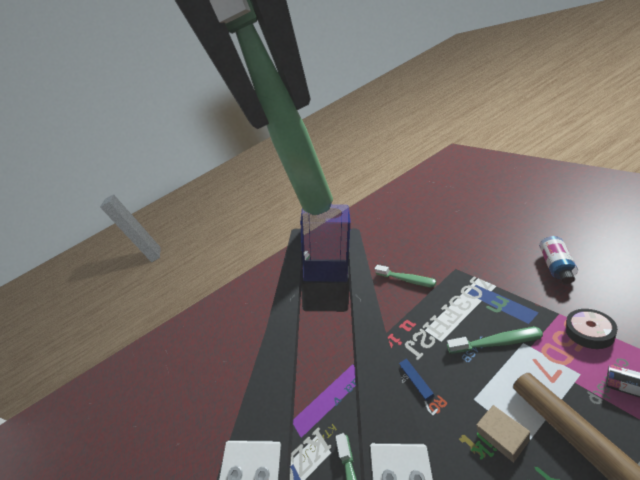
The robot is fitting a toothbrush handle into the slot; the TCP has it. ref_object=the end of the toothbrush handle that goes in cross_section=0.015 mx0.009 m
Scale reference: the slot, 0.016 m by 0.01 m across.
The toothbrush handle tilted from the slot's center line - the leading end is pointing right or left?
Right

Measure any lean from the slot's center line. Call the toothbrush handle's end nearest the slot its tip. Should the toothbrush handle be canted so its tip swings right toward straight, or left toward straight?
Left

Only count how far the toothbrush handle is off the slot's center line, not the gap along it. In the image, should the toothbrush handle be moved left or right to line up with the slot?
Right

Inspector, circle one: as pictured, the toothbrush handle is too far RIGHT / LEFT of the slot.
Left

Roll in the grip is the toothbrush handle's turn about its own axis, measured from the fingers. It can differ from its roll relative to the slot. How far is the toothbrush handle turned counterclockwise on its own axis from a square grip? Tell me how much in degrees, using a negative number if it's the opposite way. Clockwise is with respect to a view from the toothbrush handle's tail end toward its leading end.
-18

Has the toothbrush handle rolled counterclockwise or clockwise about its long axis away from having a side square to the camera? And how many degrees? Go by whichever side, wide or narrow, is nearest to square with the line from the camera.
Clockwise, 9°
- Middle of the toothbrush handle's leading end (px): x=320, y=211
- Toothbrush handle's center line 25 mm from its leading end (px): x=300, y=162
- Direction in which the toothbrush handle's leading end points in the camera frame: [0.35, 0.77, 0.53]
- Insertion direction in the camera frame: [0.02, 0.81, 0.58]
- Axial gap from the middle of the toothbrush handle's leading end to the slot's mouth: 1.6 mm
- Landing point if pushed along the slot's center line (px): x=320, y=214
